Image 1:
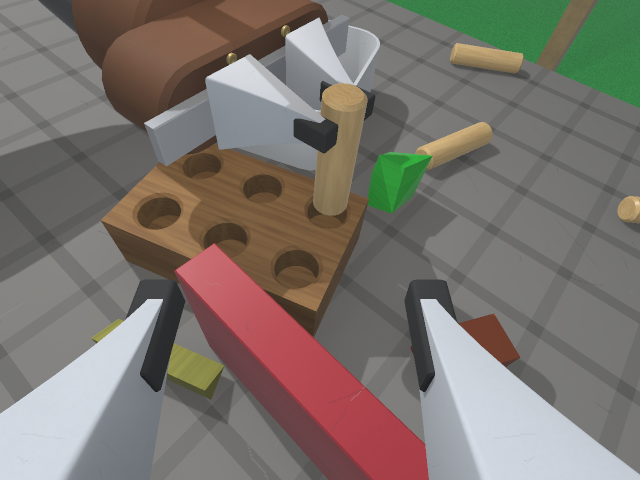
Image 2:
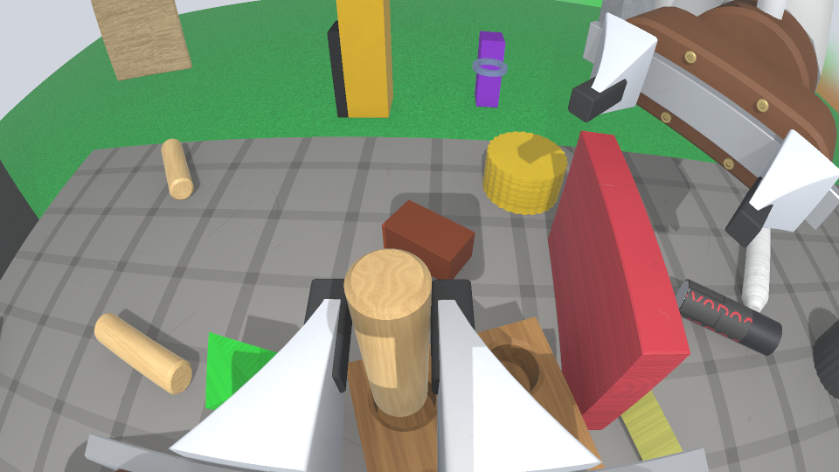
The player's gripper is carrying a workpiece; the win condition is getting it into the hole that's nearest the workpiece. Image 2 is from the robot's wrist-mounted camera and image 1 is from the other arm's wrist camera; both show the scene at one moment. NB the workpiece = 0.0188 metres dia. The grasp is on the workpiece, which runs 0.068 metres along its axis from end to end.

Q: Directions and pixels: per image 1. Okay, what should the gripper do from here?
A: It's lined up and straight, so slide it straight in.
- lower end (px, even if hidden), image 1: (329, 204)
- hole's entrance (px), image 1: (327, 210)
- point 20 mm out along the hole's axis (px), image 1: (331, 185)
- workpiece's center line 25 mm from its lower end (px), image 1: (334, 171)
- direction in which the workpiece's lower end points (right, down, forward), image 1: [-0.07, 0.58, 0.81]
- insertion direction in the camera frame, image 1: [-0.07, 0.58, 0.81]
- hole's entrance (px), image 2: (404, 396)
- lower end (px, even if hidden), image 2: (400, 393)
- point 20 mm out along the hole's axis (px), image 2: (402, 375)
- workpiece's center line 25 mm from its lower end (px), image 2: (396, 363)
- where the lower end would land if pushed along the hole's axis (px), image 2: (400, 396)
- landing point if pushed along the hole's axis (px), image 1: (329, 208)
